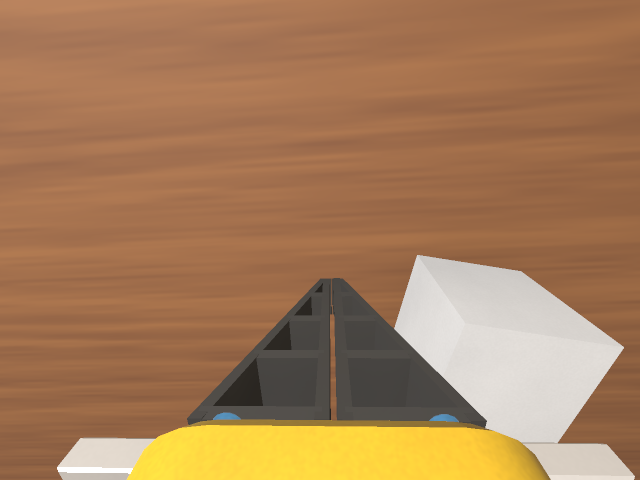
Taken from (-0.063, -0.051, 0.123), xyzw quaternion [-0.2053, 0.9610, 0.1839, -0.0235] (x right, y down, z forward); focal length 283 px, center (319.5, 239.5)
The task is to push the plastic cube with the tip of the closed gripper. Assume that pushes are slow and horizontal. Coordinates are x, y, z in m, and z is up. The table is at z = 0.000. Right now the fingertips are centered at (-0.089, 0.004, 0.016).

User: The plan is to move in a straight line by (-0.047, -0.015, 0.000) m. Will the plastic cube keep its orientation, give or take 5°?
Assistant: No.

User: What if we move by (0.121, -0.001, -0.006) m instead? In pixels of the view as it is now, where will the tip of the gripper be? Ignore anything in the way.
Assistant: (54, 160)
